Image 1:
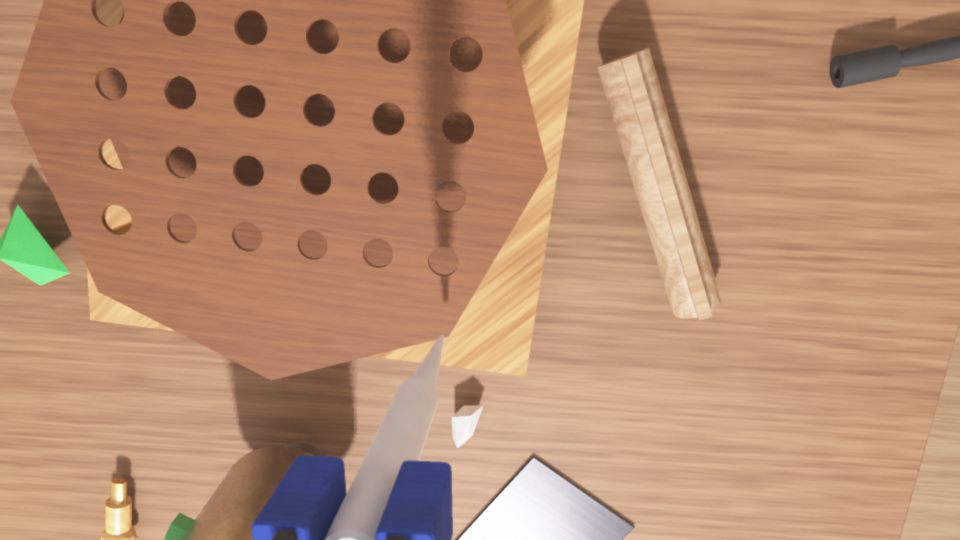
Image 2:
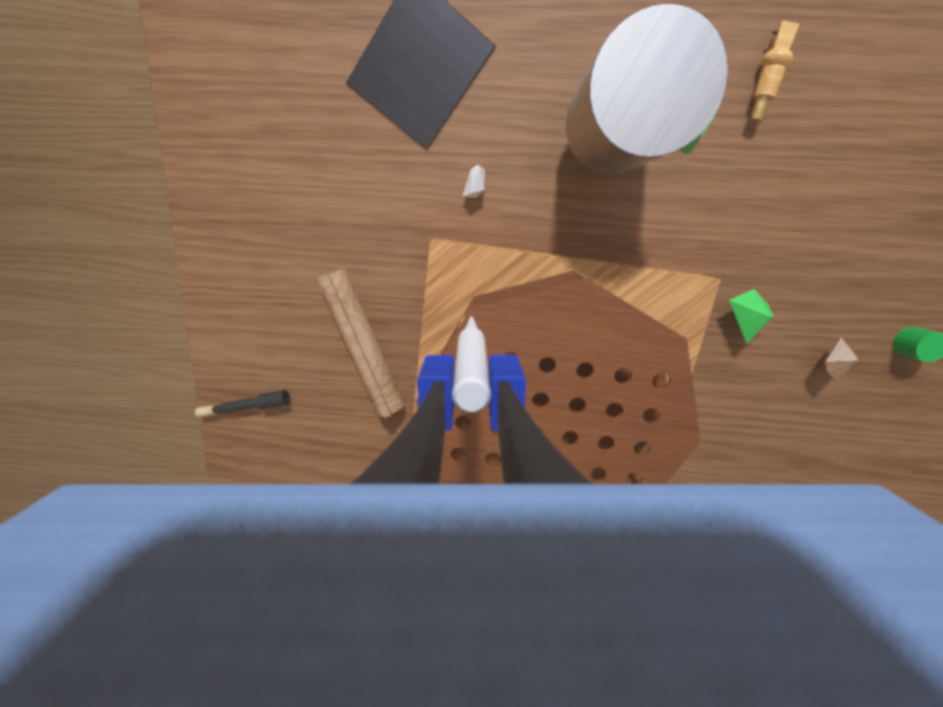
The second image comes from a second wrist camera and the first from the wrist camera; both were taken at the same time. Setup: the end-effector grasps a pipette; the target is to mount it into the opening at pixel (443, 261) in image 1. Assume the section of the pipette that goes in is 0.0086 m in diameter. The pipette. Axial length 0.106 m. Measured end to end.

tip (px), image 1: (441, 337)
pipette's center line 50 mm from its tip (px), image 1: (412, 409)
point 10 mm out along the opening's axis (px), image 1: (440, 270)
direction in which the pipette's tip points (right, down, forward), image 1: [0.10, -0.27, 0.96]
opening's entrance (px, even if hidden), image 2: (471, 354)
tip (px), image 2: (471, 318)
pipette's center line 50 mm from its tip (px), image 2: (471, 344)
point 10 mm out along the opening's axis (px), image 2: (471, 360)
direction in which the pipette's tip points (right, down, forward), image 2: [0.00, -0.30, 0.95]
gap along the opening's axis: 8.8 mm
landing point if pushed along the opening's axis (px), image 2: (472, 315)
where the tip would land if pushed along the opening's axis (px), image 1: (444, 327)
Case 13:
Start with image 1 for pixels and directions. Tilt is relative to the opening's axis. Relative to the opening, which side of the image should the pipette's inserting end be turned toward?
Left
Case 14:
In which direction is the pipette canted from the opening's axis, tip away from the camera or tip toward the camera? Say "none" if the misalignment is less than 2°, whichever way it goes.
none
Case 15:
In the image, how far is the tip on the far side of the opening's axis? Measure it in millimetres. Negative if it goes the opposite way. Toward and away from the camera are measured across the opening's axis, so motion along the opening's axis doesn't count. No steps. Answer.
+22.3
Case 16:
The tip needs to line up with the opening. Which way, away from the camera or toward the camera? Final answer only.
toward
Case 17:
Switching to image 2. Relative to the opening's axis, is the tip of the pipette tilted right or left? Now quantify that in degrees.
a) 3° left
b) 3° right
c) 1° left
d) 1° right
a
